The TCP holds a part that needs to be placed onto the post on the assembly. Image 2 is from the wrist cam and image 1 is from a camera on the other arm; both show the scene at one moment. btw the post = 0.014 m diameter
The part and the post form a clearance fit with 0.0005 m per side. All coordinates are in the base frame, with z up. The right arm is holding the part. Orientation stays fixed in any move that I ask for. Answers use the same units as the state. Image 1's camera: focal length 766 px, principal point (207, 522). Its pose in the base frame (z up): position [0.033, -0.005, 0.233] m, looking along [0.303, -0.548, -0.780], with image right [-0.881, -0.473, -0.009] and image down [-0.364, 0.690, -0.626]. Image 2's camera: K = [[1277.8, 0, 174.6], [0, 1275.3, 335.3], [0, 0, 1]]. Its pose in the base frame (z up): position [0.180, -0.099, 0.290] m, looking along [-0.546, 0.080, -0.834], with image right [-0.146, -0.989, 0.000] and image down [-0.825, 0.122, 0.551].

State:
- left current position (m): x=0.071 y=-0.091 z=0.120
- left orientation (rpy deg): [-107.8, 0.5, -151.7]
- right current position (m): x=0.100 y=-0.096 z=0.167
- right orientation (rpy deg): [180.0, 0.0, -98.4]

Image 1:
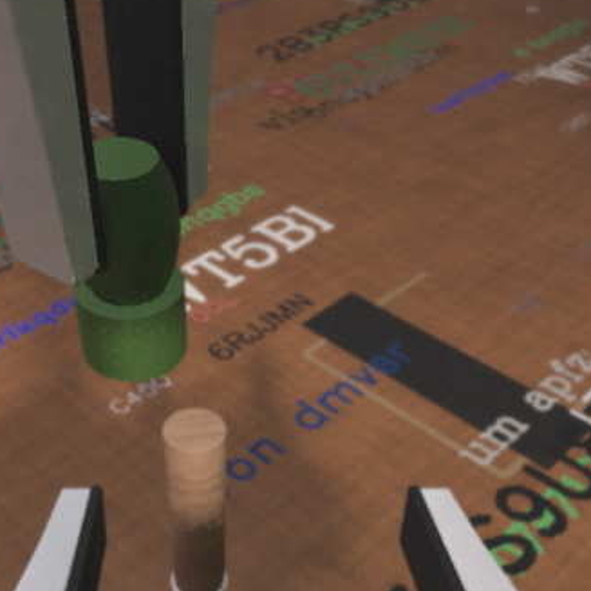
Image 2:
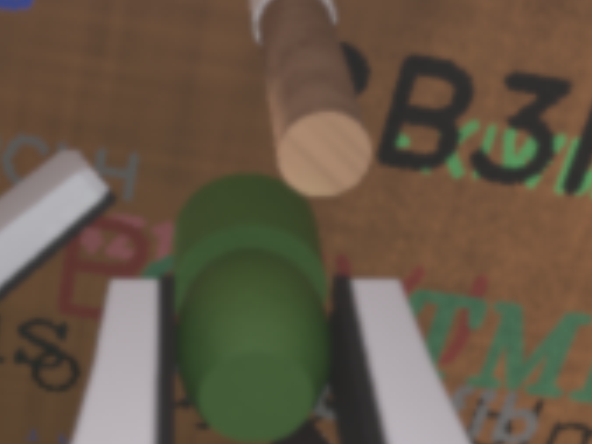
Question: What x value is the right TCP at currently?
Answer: 0.100
